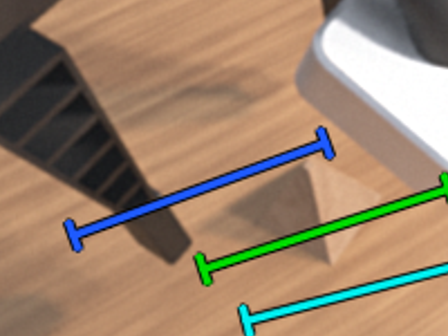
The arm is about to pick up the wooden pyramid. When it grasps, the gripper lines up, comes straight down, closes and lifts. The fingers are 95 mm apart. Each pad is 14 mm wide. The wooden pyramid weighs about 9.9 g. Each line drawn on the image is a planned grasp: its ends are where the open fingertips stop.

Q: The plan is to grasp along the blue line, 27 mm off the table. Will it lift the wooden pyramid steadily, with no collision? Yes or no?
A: No
